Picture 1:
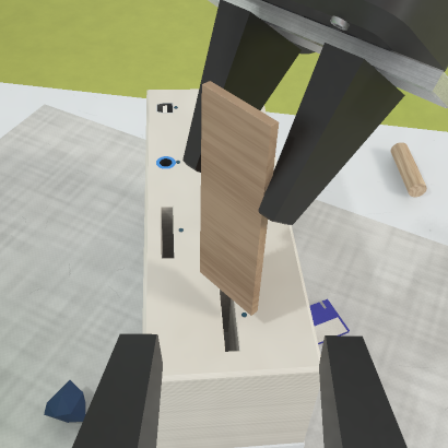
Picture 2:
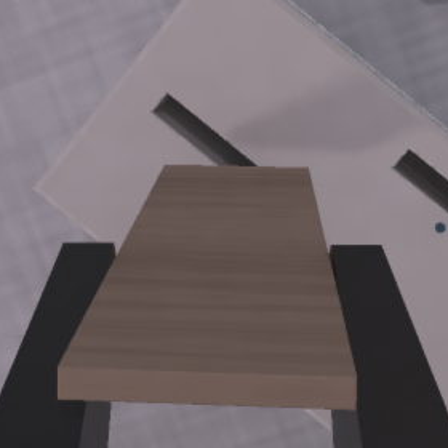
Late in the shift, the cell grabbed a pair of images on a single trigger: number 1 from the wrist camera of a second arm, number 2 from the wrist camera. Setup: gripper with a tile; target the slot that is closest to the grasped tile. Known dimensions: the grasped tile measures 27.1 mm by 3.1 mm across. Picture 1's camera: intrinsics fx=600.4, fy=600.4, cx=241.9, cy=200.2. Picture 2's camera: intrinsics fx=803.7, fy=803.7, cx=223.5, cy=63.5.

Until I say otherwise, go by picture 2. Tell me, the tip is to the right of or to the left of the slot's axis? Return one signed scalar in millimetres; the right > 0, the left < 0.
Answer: 4
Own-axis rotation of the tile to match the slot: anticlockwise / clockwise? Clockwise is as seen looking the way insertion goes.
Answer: clockwise
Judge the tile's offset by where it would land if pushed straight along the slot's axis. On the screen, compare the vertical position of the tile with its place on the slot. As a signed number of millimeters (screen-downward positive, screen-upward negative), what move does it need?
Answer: -3 mm
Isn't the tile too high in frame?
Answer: No
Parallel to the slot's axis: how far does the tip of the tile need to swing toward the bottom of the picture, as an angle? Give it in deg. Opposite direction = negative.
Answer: 1
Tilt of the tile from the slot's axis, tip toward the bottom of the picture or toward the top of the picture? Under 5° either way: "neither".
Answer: neither
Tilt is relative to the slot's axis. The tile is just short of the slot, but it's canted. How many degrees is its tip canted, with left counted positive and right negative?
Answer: +2°
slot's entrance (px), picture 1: (228, 316)
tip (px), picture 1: (227, 291)
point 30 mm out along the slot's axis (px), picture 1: (232, 262)
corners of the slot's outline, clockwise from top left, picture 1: (219, 284), (232, 284), (239, 350), (225, 351)
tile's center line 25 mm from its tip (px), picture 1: (230, 242)
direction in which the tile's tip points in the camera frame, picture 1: [-0.05, 0.75, 0.66]
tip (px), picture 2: (236, 173)
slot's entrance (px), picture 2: (216, 148)
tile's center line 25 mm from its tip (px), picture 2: (230, 212)
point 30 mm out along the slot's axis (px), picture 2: (199, 184)
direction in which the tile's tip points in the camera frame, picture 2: [0.05, -0.11, 0.99]
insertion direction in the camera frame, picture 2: [0.08, -0.09, 0.99]
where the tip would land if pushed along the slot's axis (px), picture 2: (238, 165)
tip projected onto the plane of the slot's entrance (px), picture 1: (226, 303)
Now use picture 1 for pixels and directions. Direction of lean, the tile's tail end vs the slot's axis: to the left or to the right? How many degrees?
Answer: 0°
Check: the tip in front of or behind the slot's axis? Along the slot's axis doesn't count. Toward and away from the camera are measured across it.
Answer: behind
